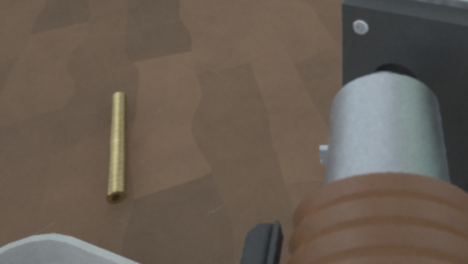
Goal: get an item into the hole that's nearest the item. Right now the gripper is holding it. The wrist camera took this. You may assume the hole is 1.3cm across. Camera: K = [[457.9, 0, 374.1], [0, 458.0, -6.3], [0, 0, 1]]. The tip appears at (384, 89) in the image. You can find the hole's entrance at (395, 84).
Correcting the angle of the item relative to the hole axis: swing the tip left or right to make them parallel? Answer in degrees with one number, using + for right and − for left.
20
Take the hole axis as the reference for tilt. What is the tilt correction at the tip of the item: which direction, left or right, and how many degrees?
Right, 20°
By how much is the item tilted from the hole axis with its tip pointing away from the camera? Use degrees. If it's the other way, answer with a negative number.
-3
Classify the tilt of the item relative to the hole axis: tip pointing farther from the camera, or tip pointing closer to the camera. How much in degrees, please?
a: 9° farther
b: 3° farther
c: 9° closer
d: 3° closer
d
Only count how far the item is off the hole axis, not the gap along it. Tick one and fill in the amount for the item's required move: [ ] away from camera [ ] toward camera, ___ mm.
Away from camera, 6 mm
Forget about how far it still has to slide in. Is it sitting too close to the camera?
Yes
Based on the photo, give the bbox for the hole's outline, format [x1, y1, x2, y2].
[372, 64, 418, 103]
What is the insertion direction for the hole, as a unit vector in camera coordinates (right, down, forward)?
[0.31, -0.42, 0.85]
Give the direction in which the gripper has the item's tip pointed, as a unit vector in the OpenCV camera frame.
[0.00, -0.58, 0.81]
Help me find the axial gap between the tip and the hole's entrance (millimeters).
11
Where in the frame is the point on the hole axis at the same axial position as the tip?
(383, 110)
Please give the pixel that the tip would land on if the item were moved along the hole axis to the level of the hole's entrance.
(396, 63)
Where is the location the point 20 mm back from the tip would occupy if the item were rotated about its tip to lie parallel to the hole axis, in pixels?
(356, 147)
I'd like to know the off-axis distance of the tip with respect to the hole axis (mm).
7
